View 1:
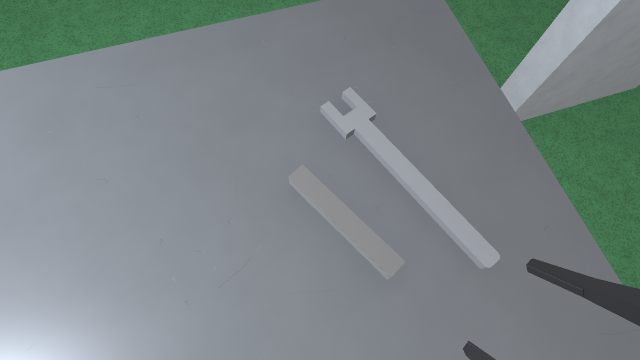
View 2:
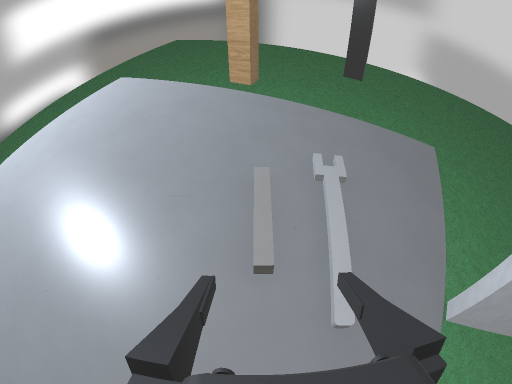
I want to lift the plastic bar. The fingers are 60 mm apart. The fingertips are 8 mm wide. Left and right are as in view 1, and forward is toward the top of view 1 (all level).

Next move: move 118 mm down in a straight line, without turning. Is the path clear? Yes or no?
No
